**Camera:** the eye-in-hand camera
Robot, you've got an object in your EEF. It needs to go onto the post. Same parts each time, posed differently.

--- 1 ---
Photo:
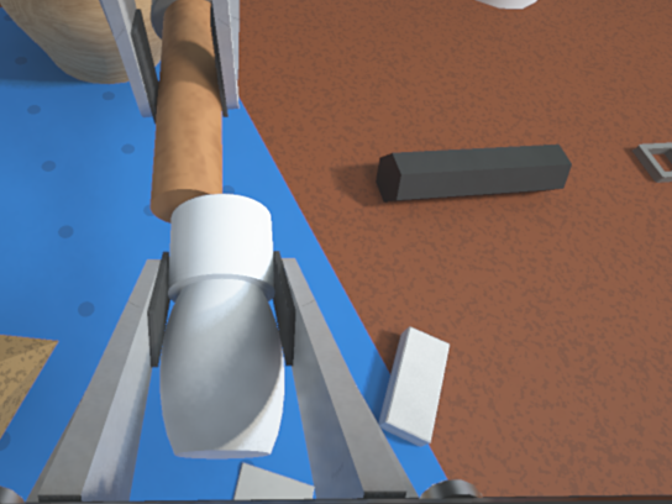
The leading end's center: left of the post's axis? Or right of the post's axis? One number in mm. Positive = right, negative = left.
8
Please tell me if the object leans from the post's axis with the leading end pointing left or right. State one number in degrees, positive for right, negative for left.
0
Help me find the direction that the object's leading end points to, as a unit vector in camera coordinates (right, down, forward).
[-0.01, -0.87, 0.49]

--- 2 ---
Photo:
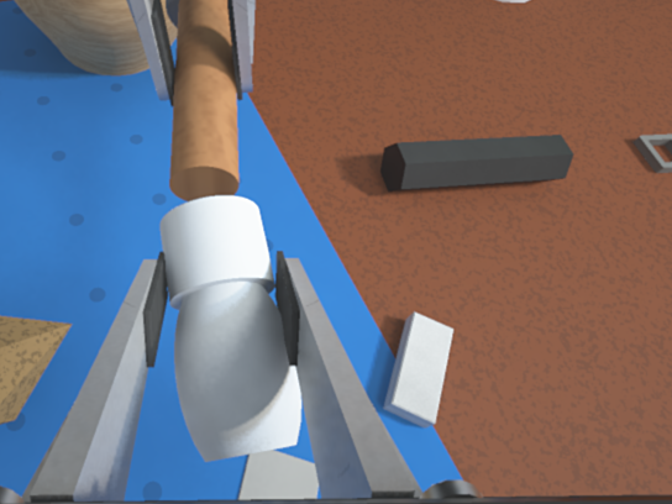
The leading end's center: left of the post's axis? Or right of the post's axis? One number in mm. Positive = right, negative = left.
1
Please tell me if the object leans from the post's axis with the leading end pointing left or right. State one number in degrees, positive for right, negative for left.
-9
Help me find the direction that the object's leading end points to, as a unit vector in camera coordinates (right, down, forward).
[-0.17, -0.90, 0.41]

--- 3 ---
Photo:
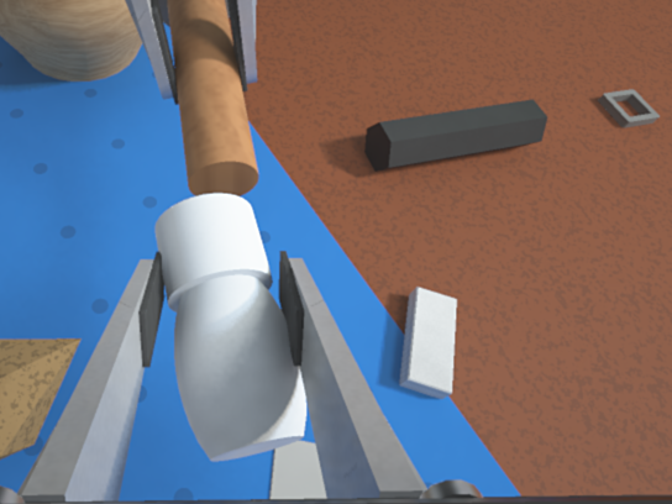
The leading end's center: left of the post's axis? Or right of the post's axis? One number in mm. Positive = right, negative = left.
-6
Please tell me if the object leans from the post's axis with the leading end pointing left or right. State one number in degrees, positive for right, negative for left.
-5
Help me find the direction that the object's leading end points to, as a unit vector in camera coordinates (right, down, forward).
[-0.22, -0.84, 0.50]

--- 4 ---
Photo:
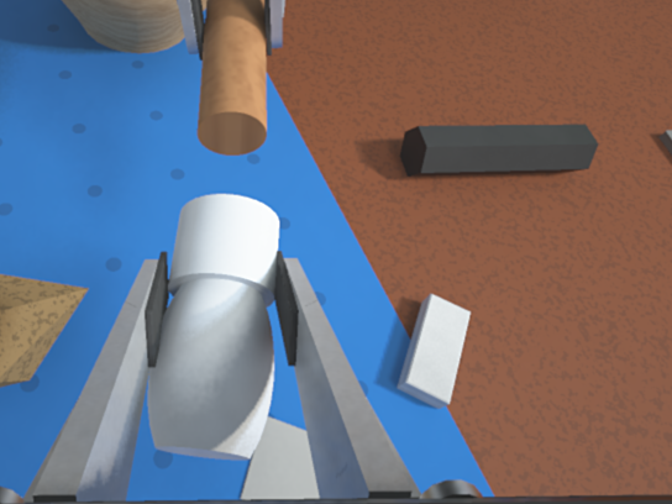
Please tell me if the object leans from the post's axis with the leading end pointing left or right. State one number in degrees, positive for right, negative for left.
4
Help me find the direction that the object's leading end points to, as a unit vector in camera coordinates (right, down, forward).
[0.11, -0.87, 0.49]

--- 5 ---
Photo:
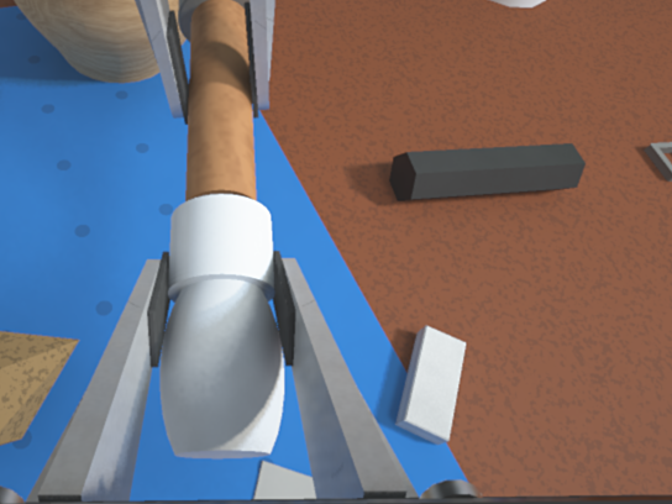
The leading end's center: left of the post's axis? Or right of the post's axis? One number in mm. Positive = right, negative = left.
0
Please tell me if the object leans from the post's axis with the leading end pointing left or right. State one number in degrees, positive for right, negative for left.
0
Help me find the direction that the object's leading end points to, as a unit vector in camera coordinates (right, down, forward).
[-0.01, -0.87, 0.49]

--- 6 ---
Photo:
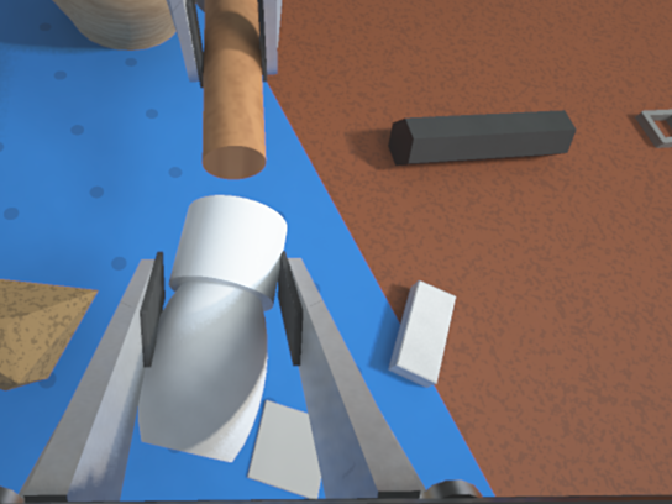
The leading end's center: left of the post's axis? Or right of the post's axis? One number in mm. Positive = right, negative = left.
1
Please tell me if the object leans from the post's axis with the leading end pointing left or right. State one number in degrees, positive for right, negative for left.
12
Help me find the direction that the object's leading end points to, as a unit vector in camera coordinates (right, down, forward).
[0.20, -0.89, 0.41]

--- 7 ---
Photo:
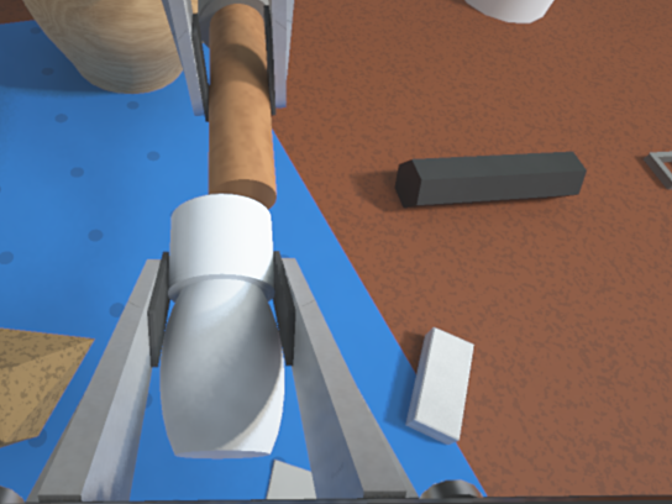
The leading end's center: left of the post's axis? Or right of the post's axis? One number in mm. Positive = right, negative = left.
-5
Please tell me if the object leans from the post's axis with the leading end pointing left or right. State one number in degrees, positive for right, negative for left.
0
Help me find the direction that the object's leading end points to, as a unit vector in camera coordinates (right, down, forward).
[-0.01, -0.87, 0.49]

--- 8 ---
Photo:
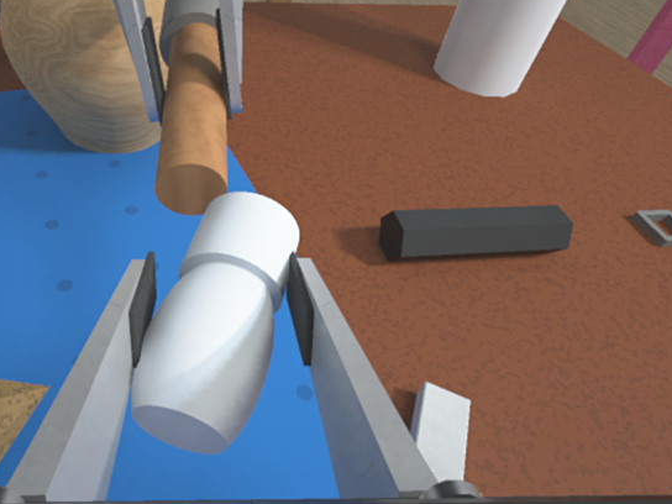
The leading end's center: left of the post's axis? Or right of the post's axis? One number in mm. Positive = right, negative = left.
13
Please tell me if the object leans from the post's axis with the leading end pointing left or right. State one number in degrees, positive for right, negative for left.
17
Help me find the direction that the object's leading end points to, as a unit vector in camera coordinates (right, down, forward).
[0.29, -0.70, 0.66]
